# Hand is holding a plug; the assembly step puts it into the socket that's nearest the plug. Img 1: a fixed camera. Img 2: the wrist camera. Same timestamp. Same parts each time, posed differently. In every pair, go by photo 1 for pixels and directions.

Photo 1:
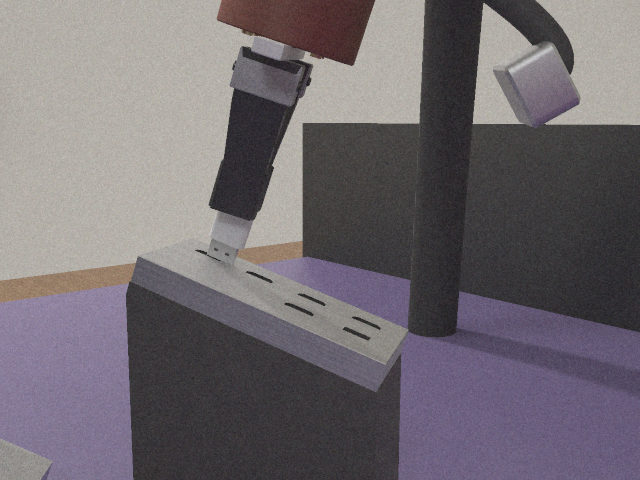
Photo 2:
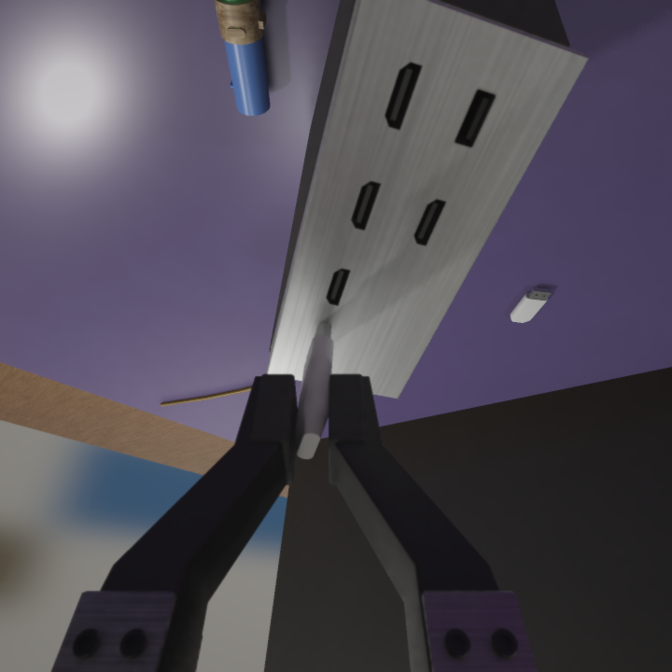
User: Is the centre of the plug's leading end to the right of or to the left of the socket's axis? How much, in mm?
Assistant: 6.0 mm right

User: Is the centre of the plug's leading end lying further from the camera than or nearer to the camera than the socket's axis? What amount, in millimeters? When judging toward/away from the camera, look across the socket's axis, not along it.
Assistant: 2.4 mm nearer

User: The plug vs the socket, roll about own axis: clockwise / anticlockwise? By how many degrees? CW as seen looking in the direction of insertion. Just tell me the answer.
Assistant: 0.2° anticlockwise

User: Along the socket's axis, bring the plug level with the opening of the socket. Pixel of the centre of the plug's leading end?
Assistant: (220, 260)

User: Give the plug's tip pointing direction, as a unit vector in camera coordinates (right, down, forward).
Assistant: [-0.33, 0.92, 0.20]

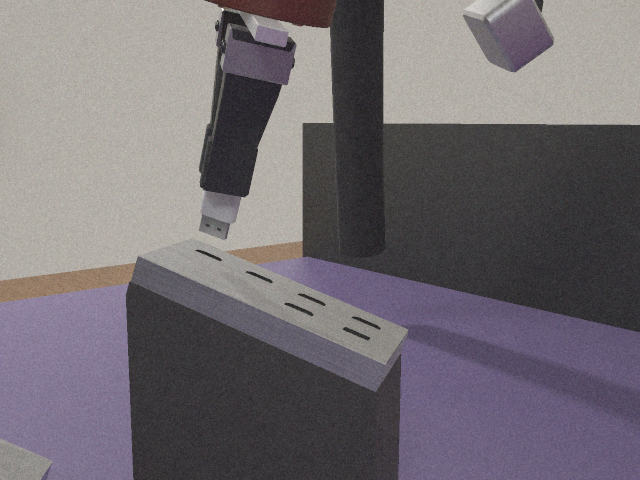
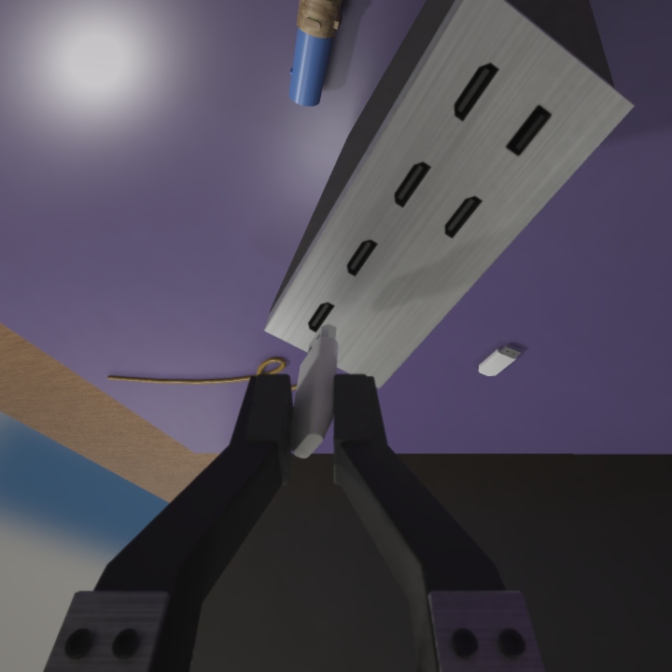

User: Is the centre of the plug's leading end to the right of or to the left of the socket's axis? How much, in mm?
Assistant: 1.0 mm left

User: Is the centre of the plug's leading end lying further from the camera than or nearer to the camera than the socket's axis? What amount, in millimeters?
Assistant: 1.9 mm nearer

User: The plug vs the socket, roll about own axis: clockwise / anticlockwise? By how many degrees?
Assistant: 0.8° anticlockwise

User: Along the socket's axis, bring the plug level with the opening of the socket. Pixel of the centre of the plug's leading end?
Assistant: (207, 255)

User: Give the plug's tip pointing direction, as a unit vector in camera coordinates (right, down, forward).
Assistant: [-0.25, 0.92, 0.30]

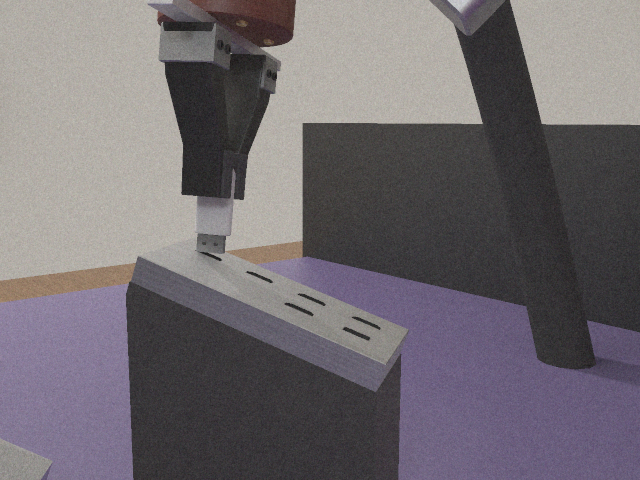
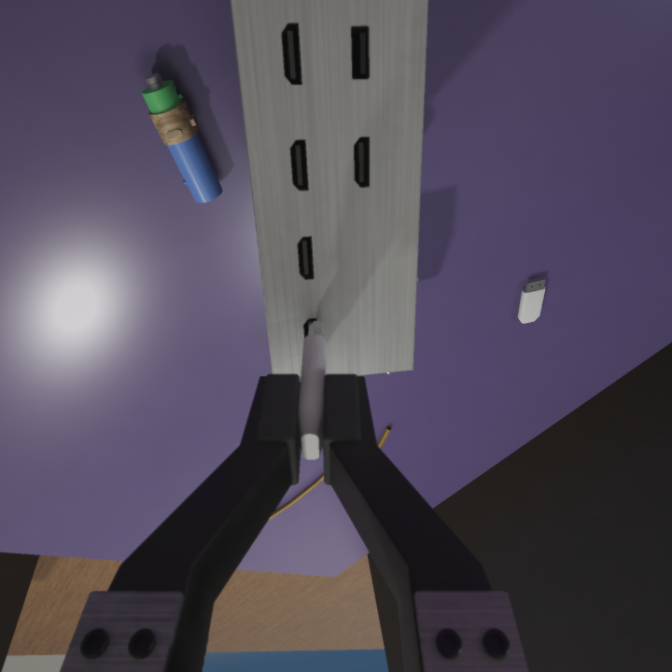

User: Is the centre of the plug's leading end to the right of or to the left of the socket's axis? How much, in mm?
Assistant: 0.5 mm right

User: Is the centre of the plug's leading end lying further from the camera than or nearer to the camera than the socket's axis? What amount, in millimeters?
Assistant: 2.0 mm nearer

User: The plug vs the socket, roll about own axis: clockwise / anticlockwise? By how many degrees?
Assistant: 1.1° clockwise

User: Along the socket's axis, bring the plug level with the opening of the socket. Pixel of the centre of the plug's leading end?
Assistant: (210, 256)

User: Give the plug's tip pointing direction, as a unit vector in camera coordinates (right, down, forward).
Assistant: [-0.08, 1.00, 0.04]
